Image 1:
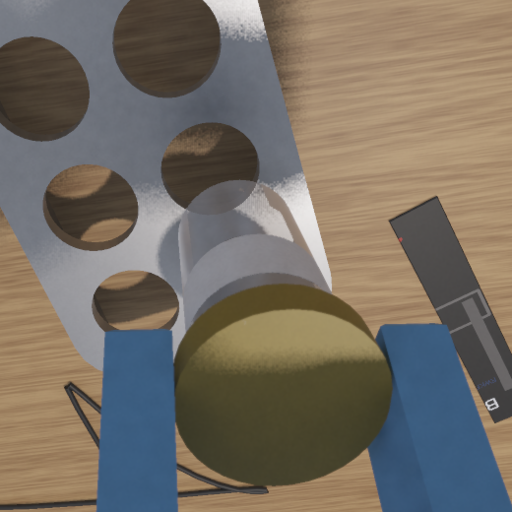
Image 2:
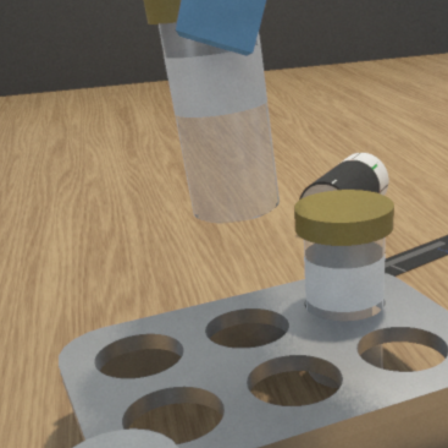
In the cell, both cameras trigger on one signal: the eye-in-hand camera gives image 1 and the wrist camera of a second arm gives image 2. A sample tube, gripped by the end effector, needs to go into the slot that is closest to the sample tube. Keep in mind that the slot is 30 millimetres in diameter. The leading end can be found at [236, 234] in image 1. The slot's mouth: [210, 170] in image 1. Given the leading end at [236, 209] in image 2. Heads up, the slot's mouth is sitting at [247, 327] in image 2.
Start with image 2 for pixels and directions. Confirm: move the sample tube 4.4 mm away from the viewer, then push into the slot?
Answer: Not yet. That move goes the wrong way. Tilt the sample tube's back end 4 degrees to the right, pivoting on its leading end. Move the sample tube 4.4 mm toward the viewer. Then guide it straight in.
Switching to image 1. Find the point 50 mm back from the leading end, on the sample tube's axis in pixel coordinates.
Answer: [266, 344]
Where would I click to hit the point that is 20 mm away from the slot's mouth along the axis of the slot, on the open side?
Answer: [213, 197]
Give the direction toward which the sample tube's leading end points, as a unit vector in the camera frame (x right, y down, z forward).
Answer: [-0.03, -0.45, 0.89]
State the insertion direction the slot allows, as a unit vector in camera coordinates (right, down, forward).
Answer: [0.00, -0.50, 0.86]
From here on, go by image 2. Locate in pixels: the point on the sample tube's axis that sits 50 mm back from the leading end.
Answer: [212, 48]
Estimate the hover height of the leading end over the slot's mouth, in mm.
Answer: 42.0 mm
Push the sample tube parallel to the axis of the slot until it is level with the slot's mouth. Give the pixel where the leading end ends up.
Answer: [246, 321]
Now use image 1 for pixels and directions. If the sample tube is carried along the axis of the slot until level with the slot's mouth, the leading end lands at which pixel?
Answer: [224, 170]
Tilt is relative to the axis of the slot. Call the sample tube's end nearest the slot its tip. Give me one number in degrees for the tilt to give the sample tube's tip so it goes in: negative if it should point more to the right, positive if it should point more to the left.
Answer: -2°
